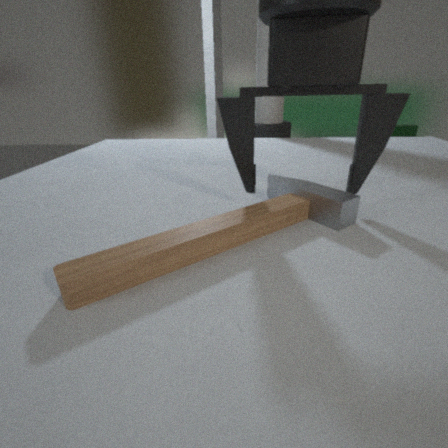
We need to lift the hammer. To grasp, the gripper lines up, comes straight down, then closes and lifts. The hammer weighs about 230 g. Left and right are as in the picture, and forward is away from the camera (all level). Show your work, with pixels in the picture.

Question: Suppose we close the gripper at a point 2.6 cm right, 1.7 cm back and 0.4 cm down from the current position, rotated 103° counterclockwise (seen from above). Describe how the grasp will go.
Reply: Open fingertips: (321, 190) and (367, 225)
Their height above the table: 0.9 cm
Way in: clear.
The fingers overlap it by 1.2 cm from their tips.
They meet a corner or a slope.
That's too steep for friction to hold.
Answer: It slips out as the fingers close.
